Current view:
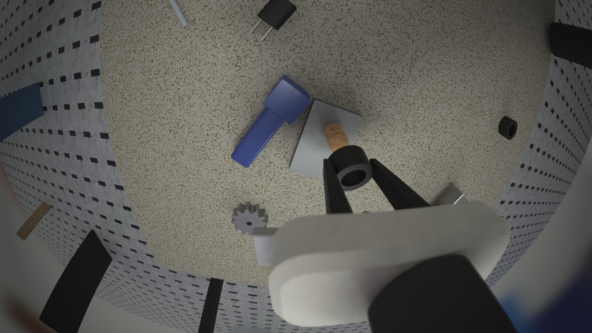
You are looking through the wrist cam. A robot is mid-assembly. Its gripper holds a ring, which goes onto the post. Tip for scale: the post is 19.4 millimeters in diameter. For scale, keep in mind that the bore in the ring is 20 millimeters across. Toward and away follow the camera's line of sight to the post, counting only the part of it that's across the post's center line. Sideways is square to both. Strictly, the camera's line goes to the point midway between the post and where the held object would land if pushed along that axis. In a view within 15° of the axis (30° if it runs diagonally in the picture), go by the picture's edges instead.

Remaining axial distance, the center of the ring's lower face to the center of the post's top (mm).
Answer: 29.9 mm
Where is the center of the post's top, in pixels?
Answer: (338, 143)
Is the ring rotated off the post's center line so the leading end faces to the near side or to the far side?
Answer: Near side
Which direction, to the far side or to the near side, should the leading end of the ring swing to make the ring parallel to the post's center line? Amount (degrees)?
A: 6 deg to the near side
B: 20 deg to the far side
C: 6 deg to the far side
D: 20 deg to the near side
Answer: B
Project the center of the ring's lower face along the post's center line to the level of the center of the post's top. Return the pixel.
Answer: (338, 143)
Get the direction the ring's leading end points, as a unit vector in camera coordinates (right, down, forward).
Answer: [-0.16, -0.75, 0.65]
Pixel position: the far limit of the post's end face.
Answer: (342, 152)
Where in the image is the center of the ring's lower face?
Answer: (346, 159)
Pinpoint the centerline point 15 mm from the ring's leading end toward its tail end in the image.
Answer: (352, 174)
